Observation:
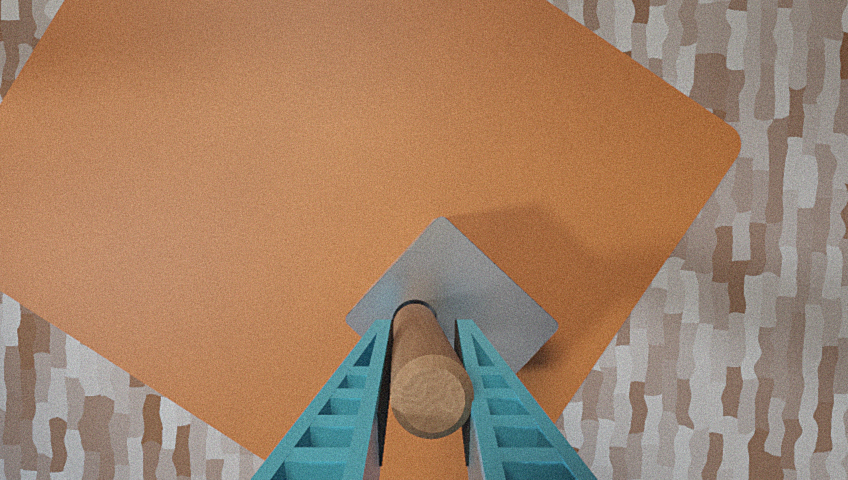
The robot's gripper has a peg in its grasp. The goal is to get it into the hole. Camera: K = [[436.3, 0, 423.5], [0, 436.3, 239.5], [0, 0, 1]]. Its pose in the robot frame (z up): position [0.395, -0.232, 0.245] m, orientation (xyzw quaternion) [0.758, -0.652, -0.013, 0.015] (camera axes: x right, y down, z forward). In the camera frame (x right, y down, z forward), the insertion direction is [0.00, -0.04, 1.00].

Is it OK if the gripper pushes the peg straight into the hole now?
No. Swing the peg's rear end 4 degrees to the left and 4 degrees toward the bottom of the picture, pivoting on its tip. Then guide it straight in.

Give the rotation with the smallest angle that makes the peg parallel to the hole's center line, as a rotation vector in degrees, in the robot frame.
[-3, -4, 0]

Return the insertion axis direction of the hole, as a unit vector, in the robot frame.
[0.00, 0.00, -1.00]

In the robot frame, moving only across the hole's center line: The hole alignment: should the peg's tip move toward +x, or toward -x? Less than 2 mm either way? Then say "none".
none

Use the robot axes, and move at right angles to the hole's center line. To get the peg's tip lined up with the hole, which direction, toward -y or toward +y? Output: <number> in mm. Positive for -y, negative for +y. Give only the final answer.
0

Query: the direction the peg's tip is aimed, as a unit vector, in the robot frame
[-0.07, 0.05, -1.00]

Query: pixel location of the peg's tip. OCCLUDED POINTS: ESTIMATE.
(414, 324)

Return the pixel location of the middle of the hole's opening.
(415, 322)

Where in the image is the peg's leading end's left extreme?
(398, 324)

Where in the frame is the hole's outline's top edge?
(415, 299)

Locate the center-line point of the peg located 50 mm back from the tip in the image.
(422, 357)

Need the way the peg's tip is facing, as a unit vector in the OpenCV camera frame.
[-0.06, 0.02, 1.00]

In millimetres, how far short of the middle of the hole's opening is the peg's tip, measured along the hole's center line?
Can't tell exactly from nearly end-on: about 0 to 7 mm. A look from the side would settle it.

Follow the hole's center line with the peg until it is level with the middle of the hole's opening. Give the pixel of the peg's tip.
(414, 322)

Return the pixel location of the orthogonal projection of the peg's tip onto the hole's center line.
(414, 324)
